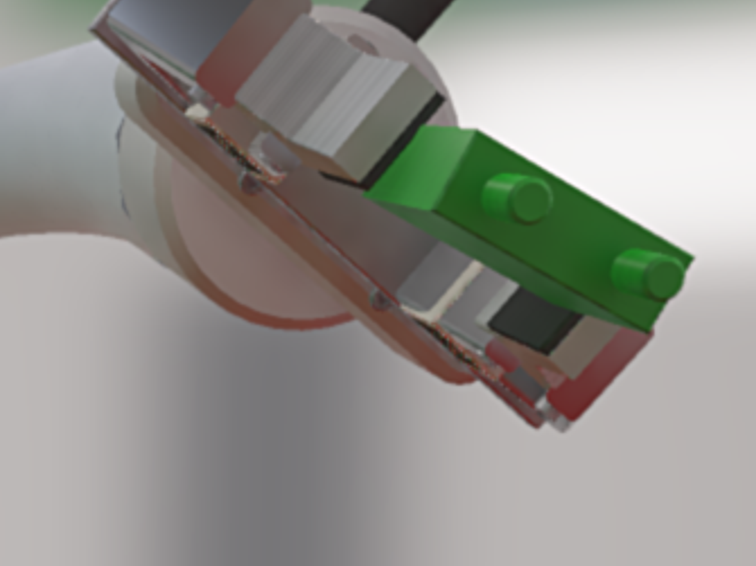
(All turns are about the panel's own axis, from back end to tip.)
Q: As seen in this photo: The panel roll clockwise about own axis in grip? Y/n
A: no
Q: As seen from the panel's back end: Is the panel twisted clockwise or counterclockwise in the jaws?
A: clockwise
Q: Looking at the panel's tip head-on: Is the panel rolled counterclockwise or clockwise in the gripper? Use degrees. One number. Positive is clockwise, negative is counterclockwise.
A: -12
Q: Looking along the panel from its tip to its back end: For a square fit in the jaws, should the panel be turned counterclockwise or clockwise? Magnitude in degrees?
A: clockwise, 12°
